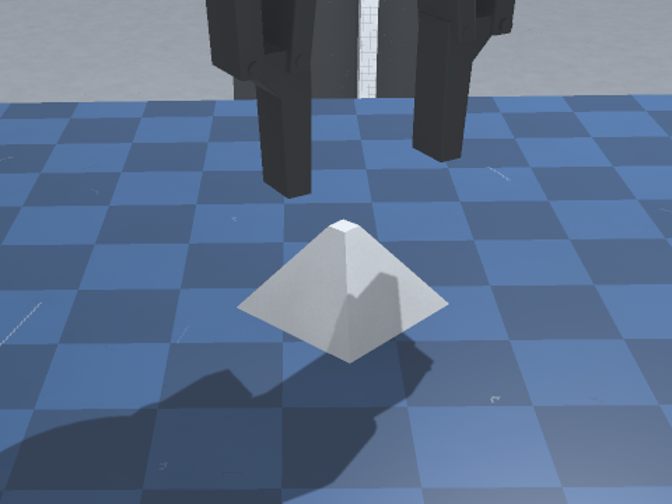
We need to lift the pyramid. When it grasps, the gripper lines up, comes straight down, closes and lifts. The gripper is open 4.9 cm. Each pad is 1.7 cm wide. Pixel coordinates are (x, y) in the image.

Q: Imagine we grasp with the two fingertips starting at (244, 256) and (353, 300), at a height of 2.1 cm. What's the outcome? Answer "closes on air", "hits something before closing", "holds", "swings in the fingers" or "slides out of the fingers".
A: closes on air
